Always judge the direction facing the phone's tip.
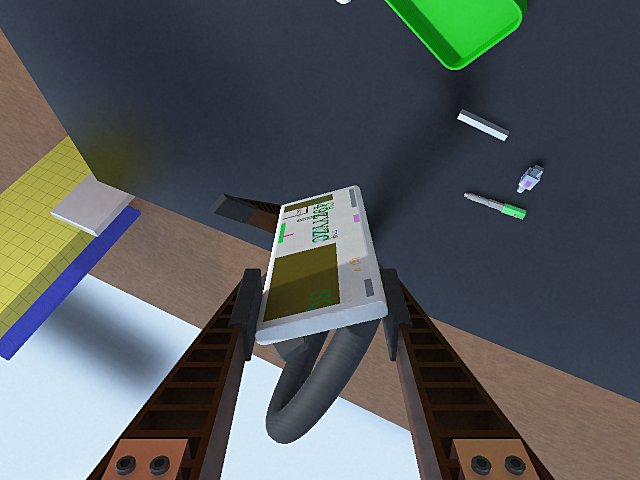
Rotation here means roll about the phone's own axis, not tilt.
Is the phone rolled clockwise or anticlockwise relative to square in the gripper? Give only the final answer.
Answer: Clockwise
